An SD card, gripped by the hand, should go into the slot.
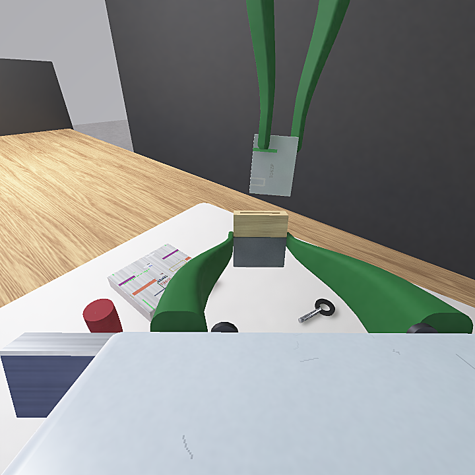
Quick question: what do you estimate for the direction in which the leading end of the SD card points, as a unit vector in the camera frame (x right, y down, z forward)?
[-0.07, 0.94, 0.32]

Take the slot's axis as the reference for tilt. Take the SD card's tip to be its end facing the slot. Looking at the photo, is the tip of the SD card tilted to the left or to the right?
To the left.

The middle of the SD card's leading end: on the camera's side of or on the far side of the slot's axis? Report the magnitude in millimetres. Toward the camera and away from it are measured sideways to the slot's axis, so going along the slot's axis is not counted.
Can't tell exactly from this view: somewhere between 5.0 mm to the camera's side and 6.0 mm to the far side. A closer look or another angle would help.

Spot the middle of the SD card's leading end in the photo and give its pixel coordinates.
[269, 194]

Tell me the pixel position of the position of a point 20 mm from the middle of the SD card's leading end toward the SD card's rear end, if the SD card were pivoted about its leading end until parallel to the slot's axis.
[271, 158]

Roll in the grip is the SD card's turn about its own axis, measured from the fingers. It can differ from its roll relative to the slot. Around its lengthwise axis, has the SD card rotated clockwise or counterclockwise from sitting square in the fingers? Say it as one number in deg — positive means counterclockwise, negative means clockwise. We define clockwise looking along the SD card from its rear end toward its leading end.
-27

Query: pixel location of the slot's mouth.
[260, 212]

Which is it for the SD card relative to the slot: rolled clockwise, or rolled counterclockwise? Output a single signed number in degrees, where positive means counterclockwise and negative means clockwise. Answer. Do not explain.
-3

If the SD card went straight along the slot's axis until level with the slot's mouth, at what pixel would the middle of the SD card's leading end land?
[268, 214]

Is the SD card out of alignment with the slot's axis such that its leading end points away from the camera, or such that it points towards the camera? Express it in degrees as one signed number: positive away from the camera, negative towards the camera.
-2

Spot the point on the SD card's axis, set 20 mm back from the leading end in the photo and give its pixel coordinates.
[273, 158]
